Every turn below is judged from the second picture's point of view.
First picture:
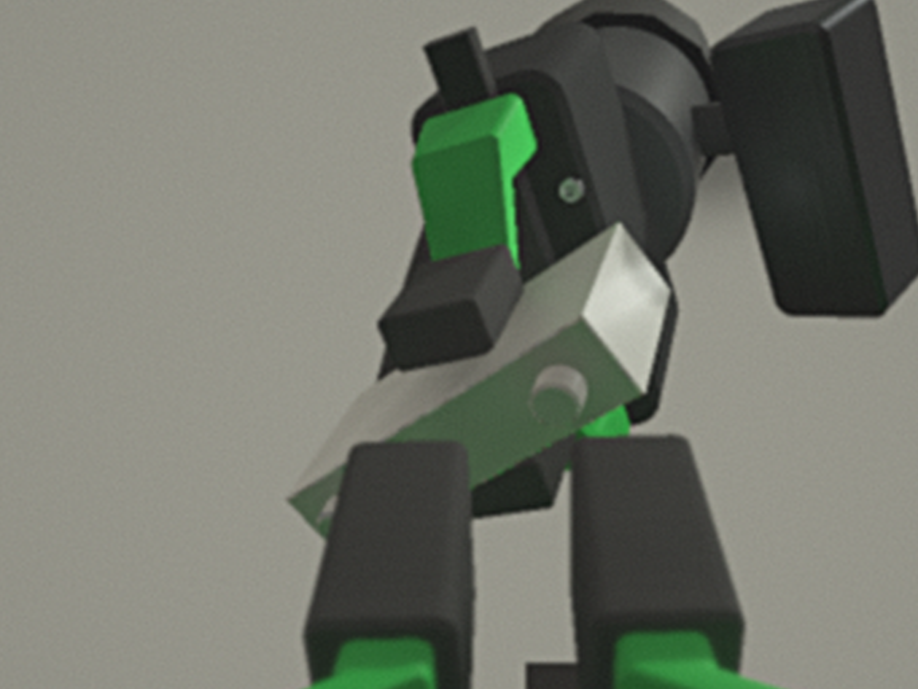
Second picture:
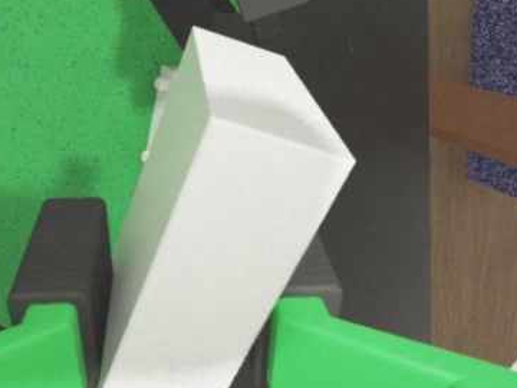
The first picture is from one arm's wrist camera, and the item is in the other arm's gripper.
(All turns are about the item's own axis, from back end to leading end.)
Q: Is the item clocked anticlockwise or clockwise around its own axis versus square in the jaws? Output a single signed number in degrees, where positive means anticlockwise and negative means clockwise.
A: -20
